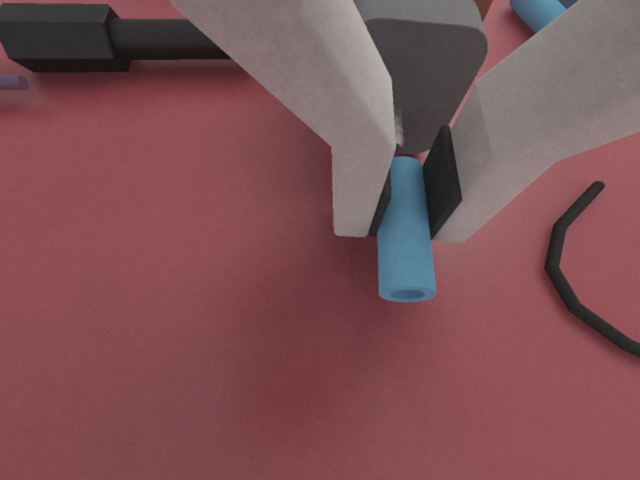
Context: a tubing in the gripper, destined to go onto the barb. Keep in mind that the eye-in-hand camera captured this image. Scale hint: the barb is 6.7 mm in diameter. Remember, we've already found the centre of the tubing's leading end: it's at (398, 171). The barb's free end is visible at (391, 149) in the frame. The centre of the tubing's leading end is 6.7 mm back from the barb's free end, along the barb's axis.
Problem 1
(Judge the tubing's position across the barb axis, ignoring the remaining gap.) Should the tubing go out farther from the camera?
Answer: No
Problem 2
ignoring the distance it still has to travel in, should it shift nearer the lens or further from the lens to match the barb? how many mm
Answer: nearer the lens, 1 mm
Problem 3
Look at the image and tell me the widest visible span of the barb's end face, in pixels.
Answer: 20
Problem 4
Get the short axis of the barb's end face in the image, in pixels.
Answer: 13
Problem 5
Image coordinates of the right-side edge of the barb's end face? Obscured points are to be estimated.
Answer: (401, 148)
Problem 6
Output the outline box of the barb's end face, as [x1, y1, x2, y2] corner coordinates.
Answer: [381, 142, 401, 156]
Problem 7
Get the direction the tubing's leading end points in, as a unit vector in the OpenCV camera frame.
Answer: [0.06, -0.90, 0.44]
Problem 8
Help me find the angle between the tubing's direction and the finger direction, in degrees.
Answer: 90.0
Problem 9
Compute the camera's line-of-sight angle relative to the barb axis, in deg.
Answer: 48.3
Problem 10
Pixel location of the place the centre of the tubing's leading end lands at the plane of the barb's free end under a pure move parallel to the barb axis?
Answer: (397, 150)
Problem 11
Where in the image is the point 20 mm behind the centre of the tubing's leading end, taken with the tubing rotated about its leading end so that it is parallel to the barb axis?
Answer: (403, 241)
